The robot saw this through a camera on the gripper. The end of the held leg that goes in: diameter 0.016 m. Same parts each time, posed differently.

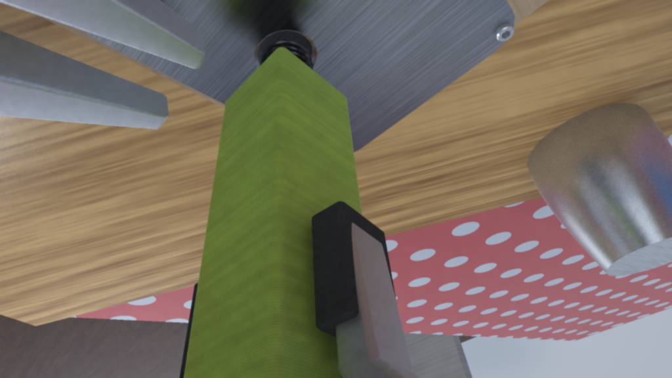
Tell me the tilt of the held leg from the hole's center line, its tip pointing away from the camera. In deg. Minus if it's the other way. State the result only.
9
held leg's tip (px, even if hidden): (286, 62)
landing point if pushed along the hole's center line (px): (285, 57)

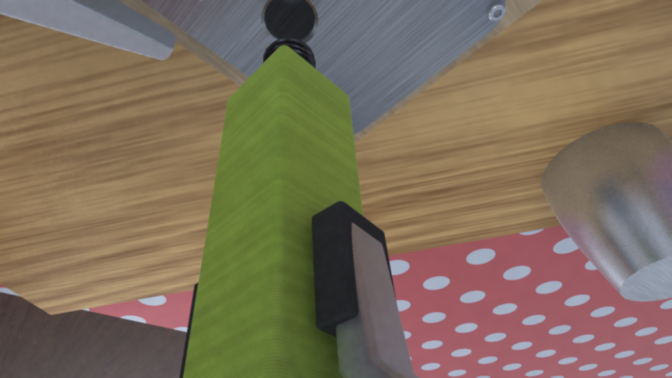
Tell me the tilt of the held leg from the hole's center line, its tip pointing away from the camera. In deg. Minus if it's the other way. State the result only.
0
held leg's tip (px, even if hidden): (289, 60)
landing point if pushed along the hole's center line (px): (289, 21)

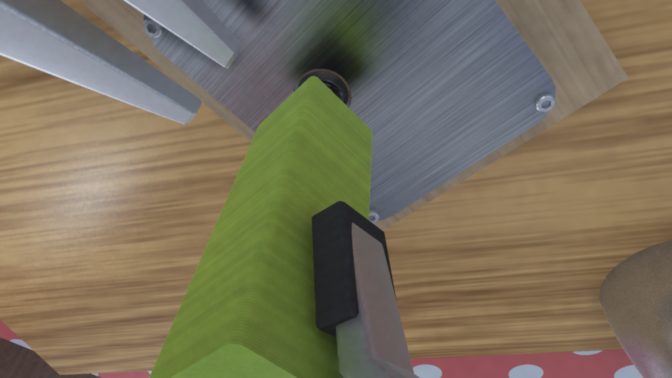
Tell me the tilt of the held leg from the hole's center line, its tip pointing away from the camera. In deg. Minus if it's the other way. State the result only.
0
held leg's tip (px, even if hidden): (322, 99)
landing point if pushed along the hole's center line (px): (322, 96)
